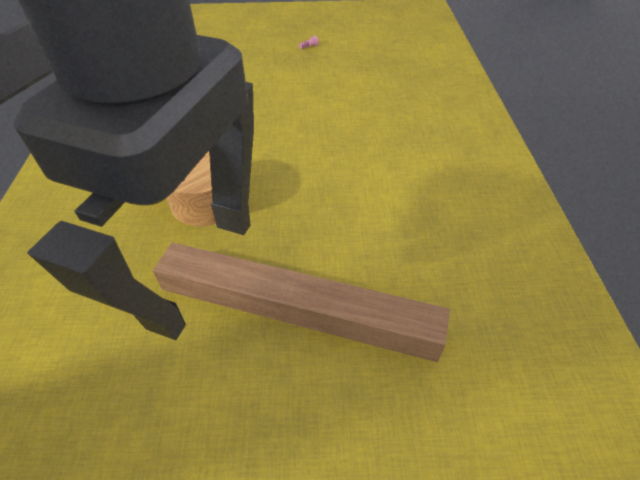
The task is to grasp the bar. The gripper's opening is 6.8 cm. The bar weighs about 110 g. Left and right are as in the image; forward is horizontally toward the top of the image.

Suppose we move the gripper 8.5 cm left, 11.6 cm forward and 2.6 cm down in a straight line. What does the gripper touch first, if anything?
Nothing
